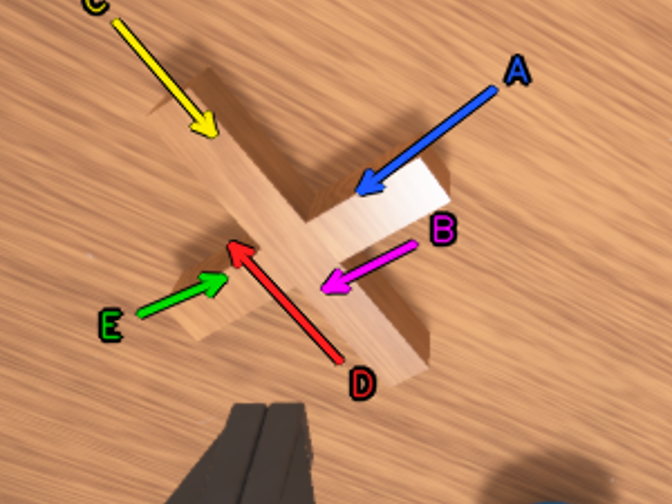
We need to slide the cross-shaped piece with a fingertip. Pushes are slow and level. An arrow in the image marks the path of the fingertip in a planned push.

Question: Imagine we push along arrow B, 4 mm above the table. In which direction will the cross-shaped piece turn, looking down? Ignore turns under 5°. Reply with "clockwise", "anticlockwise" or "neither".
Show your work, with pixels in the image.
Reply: The push goes from (413, 244) to (326, 288).
In the image, it goes mostly left.
The center of mass is at (306, 239). Projected to the push's height, it's at (309, 230).
The push's line passes below the center of mass.
Pushing left, below the center of mass, turns it clockwise.
Answer: clockwise
